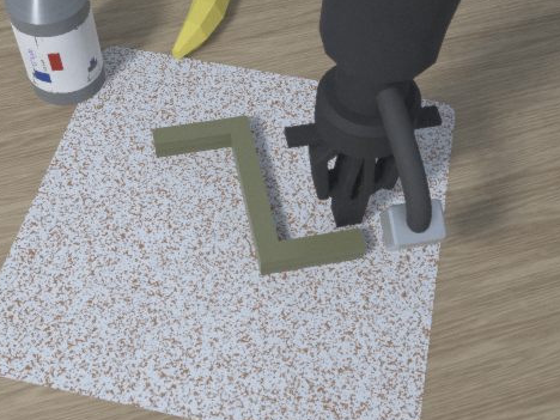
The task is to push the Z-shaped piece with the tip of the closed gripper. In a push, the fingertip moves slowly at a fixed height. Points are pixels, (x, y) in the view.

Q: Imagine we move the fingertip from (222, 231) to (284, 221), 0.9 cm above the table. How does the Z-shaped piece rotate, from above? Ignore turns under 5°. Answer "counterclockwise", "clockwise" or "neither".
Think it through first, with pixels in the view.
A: In the view, it goes mostly right.
The center of mass is at (253, 191).
The push's line passes below the center of mass.
Pushing right, below the center of mass, turns it counterclockwise.
Answer: counterclockwise
